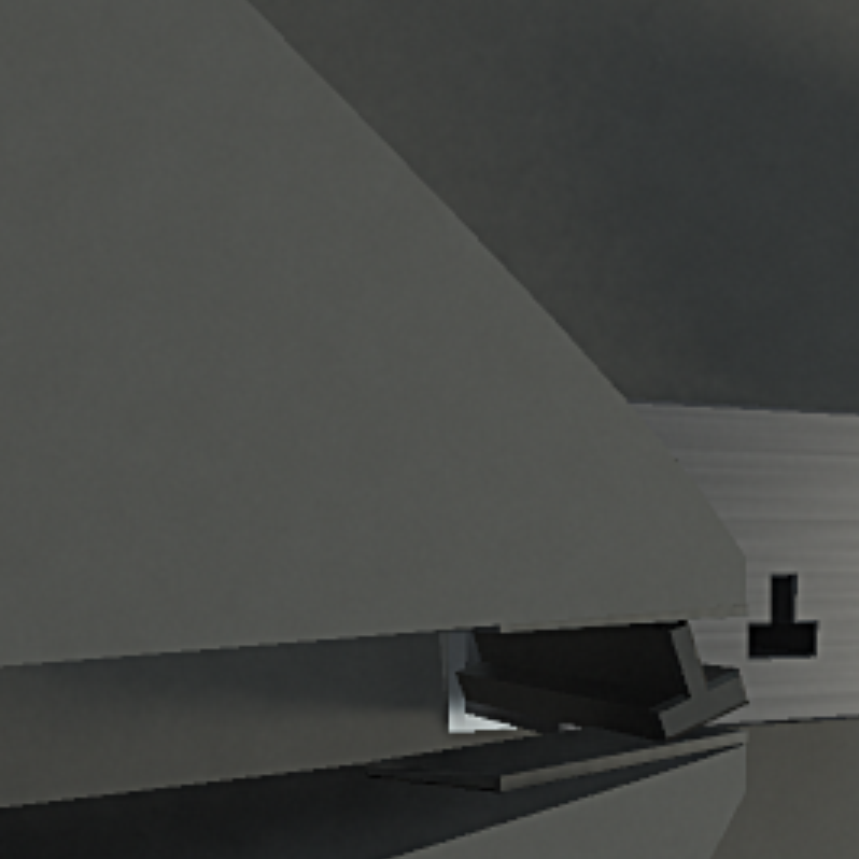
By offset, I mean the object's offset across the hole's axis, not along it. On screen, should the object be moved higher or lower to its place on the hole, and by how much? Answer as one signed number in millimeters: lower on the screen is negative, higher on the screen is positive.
+6.1 mm
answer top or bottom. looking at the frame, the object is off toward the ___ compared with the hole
bottom
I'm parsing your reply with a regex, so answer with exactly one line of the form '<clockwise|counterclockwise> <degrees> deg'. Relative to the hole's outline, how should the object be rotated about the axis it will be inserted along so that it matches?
clockwise 20 deg
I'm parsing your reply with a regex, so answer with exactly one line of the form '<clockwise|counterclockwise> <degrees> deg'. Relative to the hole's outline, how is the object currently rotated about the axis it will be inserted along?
counterclockwise 20 deg
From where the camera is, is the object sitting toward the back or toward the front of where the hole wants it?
front
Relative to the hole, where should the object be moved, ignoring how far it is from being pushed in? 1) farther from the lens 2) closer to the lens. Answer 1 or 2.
1
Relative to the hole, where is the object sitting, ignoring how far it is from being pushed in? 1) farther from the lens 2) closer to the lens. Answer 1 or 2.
2
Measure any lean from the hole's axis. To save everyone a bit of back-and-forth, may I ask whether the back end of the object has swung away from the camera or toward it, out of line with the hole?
Toward
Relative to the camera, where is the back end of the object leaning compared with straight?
Toward the camera
